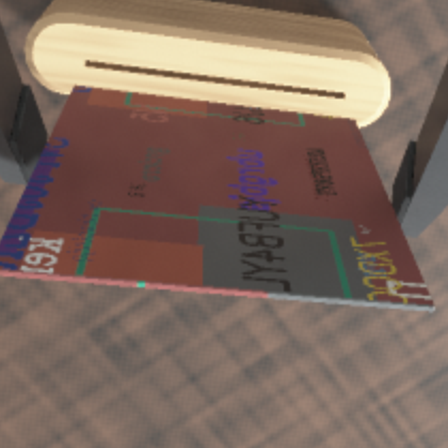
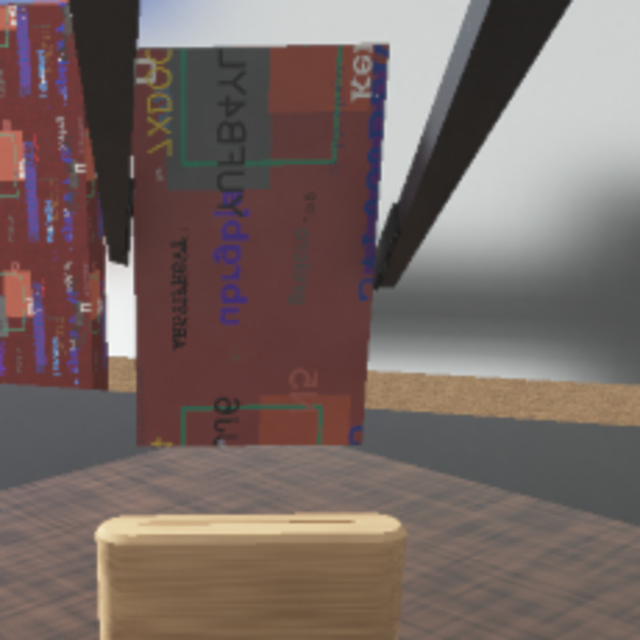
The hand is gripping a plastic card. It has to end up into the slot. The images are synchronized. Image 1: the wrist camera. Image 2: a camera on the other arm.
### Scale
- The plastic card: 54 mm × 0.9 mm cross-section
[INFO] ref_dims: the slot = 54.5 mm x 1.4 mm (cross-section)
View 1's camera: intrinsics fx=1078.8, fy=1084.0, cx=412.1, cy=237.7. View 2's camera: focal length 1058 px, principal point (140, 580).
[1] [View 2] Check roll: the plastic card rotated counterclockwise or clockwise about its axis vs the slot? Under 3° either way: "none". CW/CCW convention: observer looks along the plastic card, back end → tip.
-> none
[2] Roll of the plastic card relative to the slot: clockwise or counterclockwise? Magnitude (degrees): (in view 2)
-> 0°
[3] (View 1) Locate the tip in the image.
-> (218, 104)
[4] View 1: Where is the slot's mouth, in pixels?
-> (218, 80)
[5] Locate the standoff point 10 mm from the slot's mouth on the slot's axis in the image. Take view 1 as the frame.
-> (218, 92)
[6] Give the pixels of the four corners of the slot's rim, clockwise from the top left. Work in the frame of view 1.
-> (89, 60), (341, 92), (340, 98), (89, 67)
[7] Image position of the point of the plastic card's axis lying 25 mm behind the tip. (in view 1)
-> (218, 142)
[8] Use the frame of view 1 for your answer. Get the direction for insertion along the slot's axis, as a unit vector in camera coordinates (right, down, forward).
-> [-0.17, -0.37, 0.91]
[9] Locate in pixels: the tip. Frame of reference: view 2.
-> (249, 445)
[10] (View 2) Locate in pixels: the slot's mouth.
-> (246, 522)
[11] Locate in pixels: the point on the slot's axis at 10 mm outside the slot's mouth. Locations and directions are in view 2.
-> (247, 484)
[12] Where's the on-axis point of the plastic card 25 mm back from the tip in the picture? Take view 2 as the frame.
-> (251, 340)
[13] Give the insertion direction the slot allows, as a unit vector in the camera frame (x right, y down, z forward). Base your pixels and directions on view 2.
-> [0.02, 0.92, 0.40]
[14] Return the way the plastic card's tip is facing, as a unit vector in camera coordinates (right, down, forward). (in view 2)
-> [0.02, 0.92, 0.40]
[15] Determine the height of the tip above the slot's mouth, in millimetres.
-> 20
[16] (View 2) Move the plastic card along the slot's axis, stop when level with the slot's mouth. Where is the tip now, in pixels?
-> (247, 522)
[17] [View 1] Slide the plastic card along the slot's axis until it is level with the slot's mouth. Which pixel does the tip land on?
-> (217, 80)
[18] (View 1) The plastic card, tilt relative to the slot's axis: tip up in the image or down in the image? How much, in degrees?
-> 0°
